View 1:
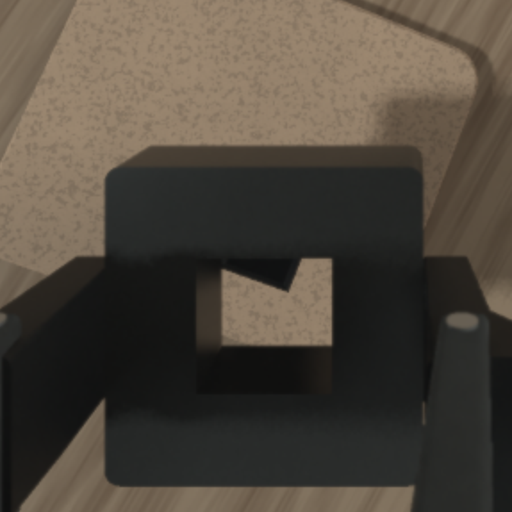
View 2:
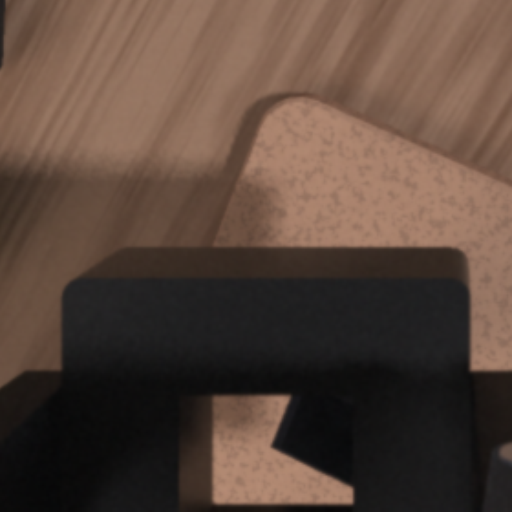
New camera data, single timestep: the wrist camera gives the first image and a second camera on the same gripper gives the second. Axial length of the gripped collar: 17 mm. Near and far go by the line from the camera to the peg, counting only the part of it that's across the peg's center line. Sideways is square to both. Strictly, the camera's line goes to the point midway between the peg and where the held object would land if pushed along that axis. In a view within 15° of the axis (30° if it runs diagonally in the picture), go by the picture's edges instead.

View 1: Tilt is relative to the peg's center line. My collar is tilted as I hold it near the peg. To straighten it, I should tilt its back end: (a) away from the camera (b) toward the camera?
b
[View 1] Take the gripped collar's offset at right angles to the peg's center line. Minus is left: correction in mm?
-3.9 mm
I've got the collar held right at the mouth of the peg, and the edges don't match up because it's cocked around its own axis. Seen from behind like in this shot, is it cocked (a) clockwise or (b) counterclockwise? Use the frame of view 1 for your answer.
b
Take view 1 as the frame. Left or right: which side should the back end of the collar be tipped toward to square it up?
Right
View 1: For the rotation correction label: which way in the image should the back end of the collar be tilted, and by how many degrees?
Right, 9°
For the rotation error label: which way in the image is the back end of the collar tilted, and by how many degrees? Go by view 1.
Left, 9°
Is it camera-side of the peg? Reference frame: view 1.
No.
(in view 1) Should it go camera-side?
Yes.
